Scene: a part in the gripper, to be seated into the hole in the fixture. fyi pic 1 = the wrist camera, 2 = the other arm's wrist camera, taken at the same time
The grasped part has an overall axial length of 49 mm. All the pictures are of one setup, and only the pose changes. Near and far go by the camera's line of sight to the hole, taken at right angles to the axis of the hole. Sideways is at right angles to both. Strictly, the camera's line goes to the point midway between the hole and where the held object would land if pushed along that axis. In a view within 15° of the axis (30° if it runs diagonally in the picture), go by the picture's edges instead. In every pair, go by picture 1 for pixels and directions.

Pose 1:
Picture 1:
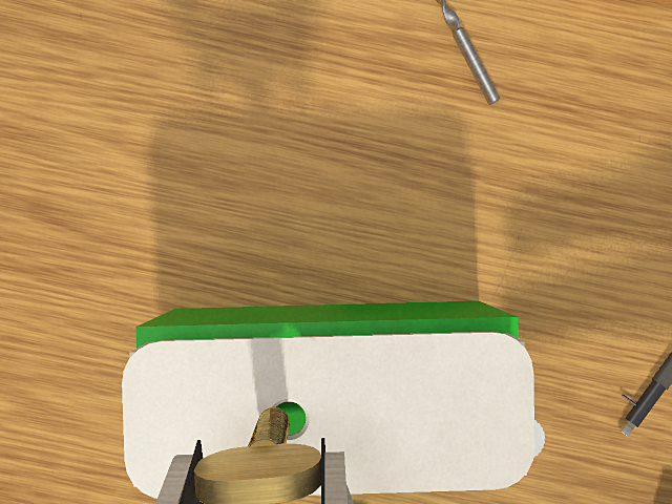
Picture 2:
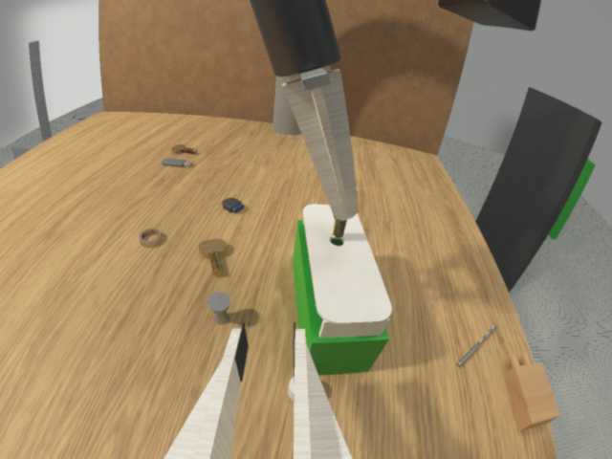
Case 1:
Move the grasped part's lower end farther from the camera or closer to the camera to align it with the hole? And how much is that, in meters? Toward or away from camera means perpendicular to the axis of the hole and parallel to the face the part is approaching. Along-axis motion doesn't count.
Closer, 0.0011 m
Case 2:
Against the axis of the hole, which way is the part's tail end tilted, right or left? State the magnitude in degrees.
0 deg

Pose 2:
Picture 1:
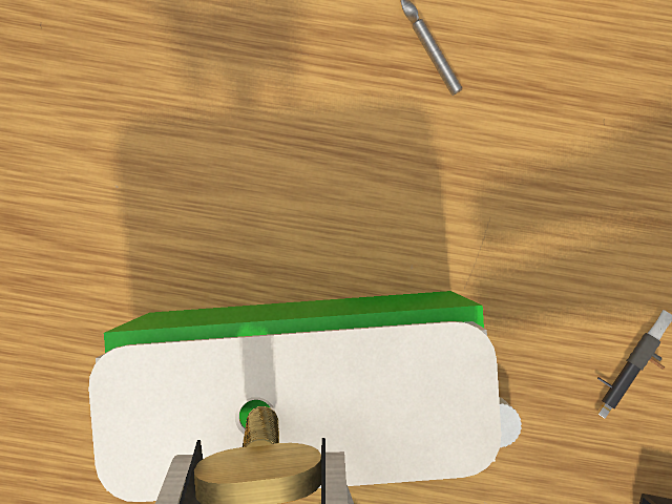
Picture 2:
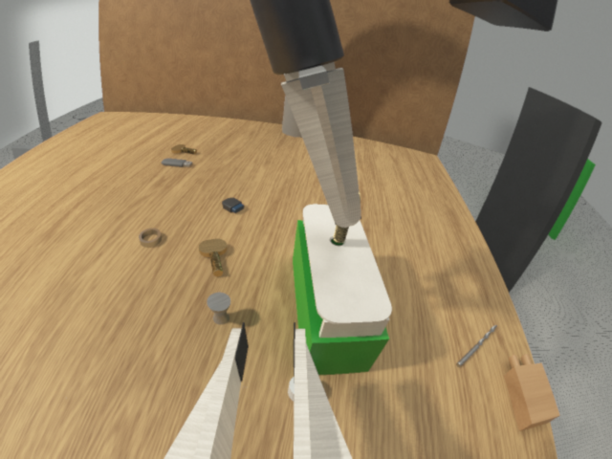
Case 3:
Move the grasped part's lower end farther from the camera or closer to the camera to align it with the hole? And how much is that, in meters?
Farther, 0.0011 m
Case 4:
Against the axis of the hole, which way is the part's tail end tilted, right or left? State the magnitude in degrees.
Right, 5 deg

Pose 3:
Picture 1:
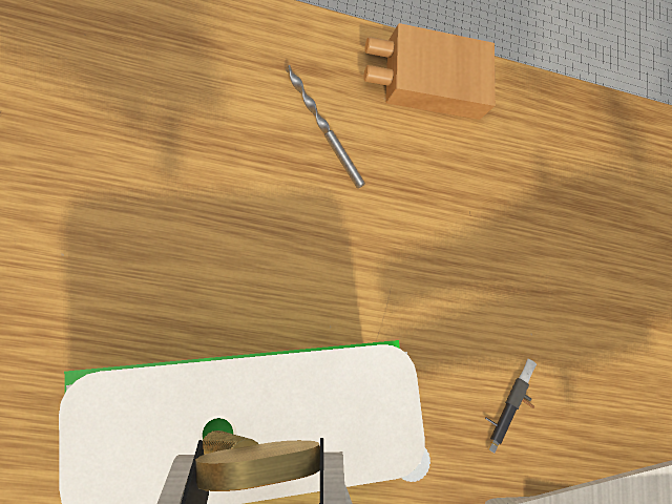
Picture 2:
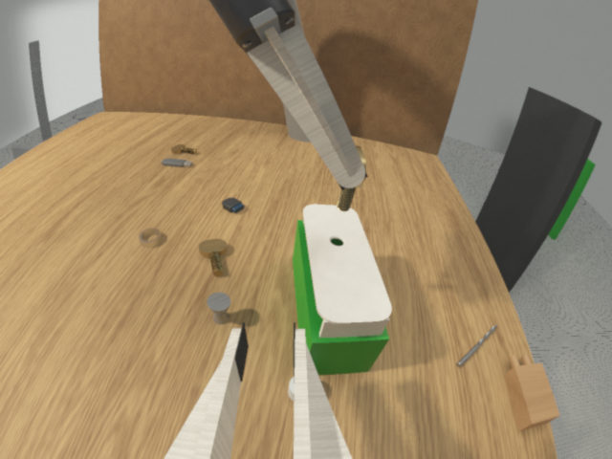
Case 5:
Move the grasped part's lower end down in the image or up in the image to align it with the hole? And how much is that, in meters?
Up, 0.0012 m
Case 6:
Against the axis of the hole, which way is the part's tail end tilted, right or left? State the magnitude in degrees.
Right, 13 deg

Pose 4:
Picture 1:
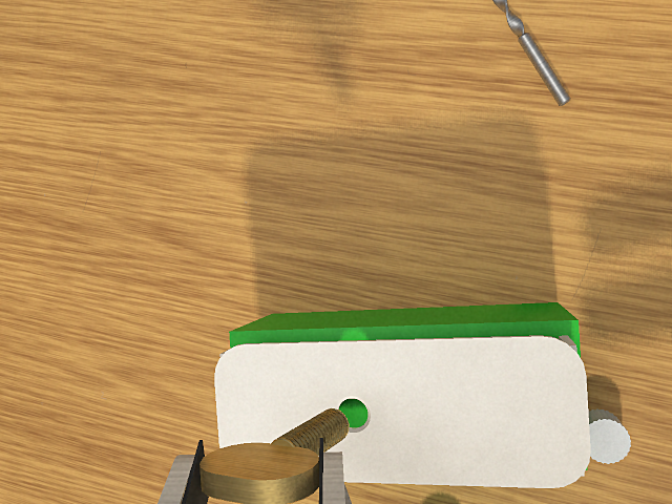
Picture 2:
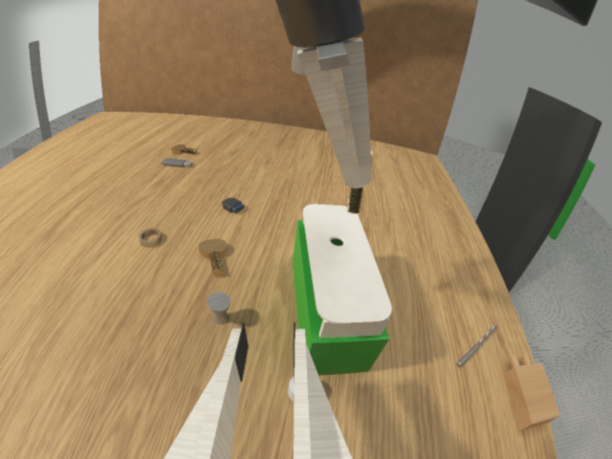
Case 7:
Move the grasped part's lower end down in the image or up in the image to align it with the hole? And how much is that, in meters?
Down, 0.0060 m
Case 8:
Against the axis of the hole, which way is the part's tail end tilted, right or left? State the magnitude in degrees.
Left, 15 deg

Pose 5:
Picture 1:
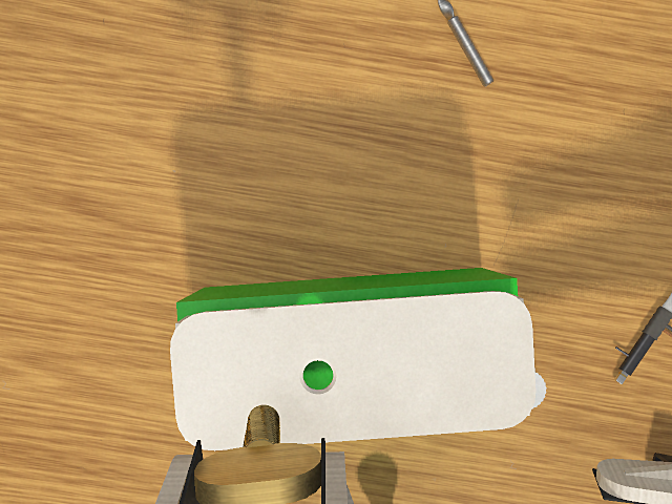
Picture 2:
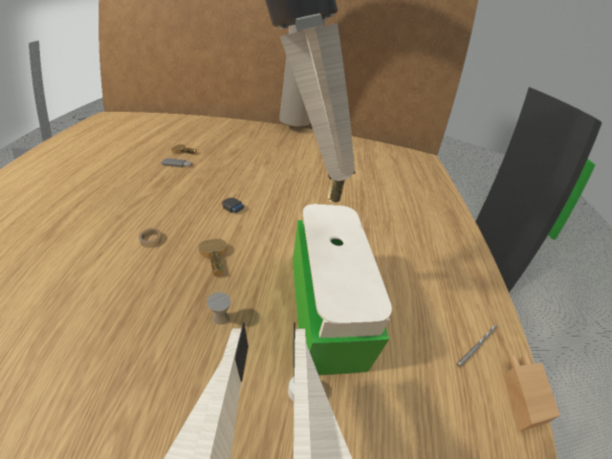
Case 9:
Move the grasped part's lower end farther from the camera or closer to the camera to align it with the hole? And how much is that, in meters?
Closer, 0.0090 m
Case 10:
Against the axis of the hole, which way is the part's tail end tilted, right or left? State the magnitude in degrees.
Right, 4 deg

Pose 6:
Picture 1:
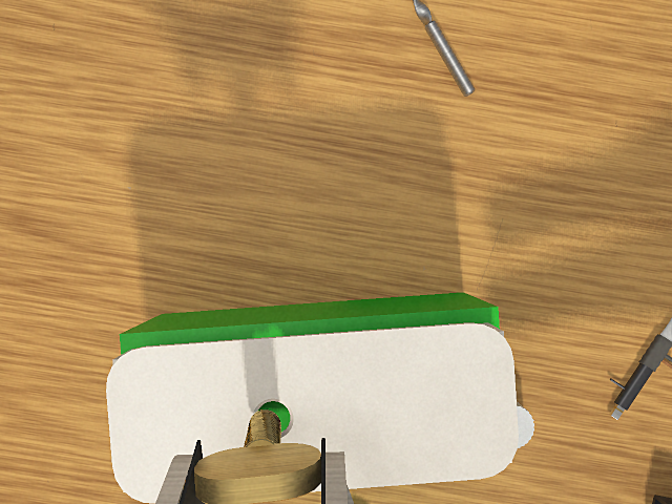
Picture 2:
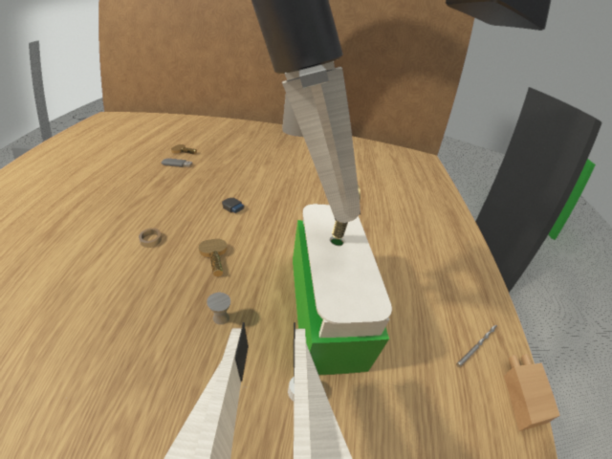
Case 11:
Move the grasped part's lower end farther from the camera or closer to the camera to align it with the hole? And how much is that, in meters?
Closer, 0.0010 m
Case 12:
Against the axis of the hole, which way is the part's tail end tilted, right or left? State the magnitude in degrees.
Right, 3 deg
